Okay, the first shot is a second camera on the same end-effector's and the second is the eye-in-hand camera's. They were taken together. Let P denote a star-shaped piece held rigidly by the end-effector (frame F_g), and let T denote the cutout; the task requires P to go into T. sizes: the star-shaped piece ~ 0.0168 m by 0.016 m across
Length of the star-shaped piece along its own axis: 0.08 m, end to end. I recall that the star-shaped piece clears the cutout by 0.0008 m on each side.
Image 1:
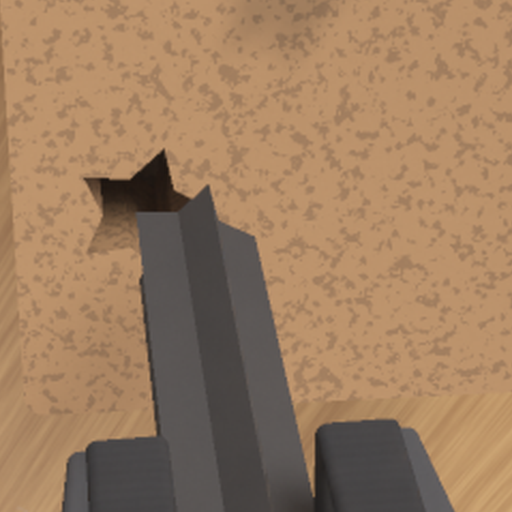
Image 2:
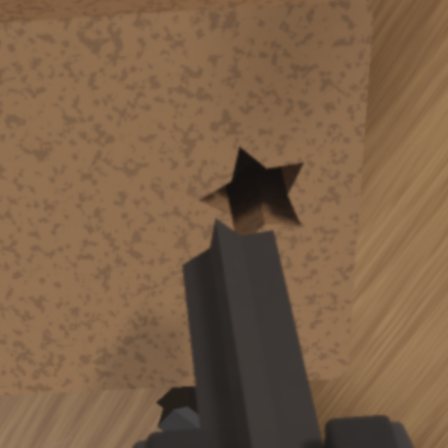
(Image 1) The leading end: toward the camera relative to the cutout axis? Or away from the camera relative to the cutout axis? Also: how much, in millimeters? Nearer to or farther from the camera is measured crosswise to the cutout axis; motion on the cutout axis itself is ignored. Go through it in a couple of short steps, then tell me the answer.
Image 1: leading end at (190, 241), cutout at (142, 213)
Image 2: leading end at (232, 260), cutout at (256, 197)
Let g be the gap along the axis, d the offset away from image 1's camera, and s the offset to the right in image 1
s ≈ 6.0 mm
In image 1 it looks 4.7 mm out along the axis: 0.45 g + 0.89 d - 0.02 s = 4.7
In image 2 it looks 9.5 mm out along the axis: 0.42 g - 0.9 d - 0.08 s = 9.5
Solving: g = 17.0 mm, d = -3.2 mm
Answer: 3.2 mm toward
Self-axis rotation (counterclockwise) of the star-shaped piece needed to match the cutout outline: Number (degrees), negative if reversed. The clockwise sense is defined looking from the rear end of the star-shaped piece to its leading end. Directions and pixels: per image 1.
-2
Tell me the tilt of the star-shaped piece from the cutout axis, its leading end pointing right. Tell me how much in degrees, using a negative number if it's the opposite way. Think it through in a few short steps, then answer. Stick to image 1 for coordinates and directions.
Leading end at (190, 241)
50 mm back along its center line: (223, 446)
If it were straight, that would be at (223, 446)
The difference has a component of 0.0 px left
At about 8.8 px/mm, that's 0.0 / 8.8 = 0.0 mm
Its rear end leans asin(0.0 / 50) = 0° that way
Answer: 0
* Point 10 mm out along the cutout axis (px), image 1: (146, 245)
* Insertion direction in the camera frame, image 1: [0.01, -0.63, 0.78]
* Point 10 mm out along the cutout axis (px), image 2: (261, 221)
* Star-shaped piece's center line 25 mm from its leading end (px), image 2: (244, 332)
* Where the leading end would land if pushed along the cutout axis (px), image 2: (225, 218)
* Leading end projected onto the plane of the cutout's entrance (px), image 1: (181, 186)
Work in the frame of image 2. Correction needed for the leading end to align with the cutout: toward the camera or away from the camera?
Toward
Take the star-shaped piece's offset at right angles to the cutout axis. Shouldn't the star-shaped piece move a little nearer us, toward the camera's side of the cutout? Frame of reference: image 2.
Yes
